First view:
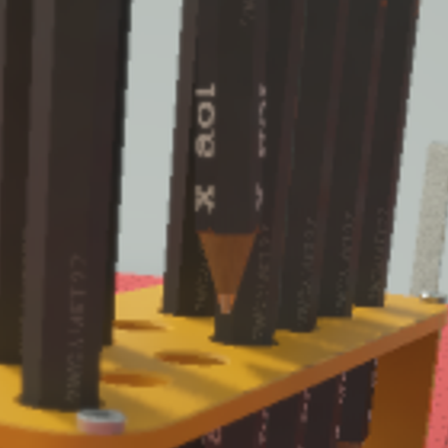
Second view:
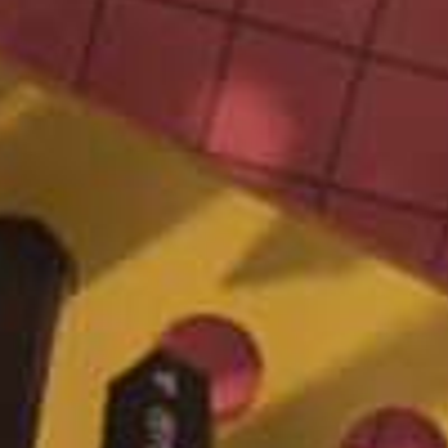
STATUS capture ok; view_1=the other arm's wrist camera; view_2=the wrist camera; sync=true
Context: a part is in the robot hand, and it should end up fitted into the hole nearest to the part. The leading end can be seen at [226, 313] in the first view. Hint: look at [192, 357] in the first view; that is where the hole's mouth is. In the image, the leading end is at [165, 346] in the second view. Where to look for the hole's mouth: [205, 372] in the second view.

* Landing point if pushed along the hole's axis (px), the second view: [167, 321]
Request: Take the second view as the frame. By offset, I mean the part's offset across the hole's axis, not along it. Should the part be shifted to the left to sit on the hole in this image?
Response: No
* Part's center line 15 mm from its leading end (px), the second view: [160, 415]
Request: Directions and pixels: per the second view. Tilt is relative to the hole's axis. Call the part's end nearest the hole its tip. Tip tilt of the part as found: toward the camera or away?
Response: As found, the tip is tilted 3° toward the camera.
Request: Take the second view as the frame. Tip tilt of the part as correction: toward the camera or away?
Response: As correction, the tip should be tilted 3° away from the camera.
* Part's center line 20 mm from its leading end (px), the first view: [228, 189]
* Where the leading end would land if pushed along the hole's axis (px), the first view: [222, 355]
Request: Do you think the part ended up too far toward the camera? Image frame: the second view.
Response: Yes
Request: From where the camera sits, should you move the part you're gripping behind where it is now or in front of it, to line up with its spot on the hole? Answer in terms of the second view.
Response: Behind
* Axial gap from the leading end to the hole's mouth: 7 mm
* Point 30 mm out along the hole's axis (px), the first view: [206, 169]
